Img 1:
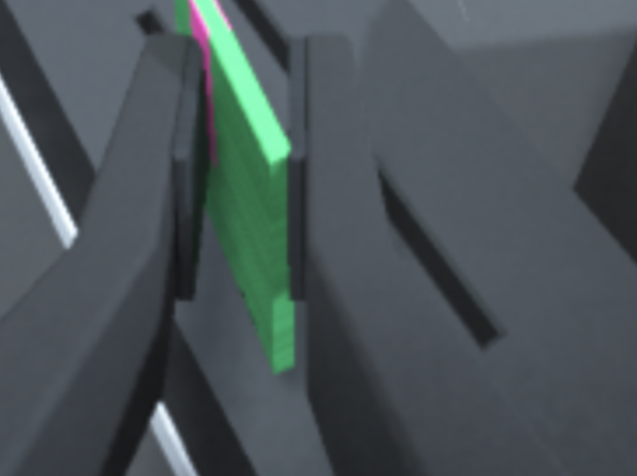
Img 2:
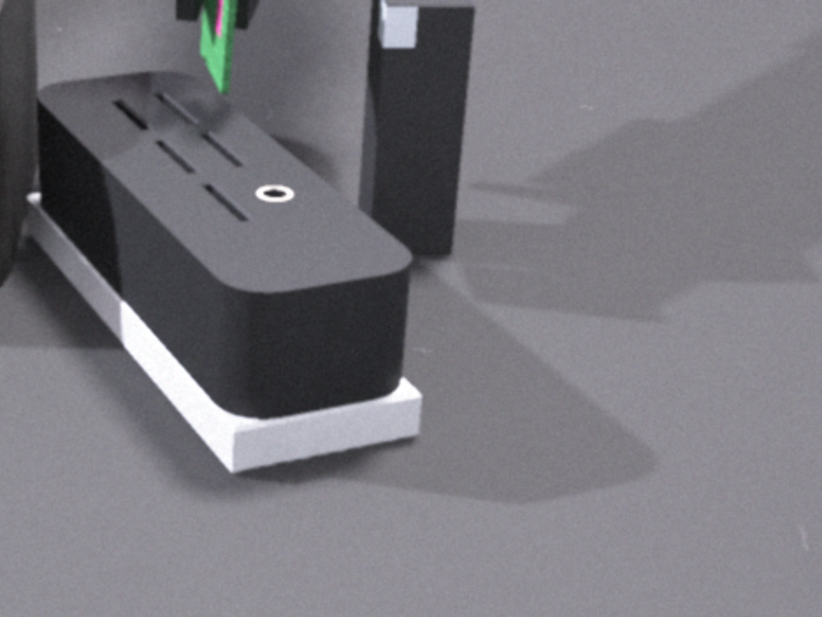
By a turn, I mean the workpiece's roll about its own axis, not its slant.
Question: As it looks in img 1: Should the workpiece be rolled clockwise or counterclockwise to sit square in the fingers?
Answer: clockwise
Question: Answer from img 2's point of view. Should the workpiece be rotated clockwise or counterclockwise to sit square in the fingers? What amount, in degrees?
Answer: clockwise, 25°
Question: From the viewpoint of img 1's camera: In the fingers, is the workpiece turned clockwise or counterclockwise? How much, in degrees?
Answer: counterclockwise, 25°
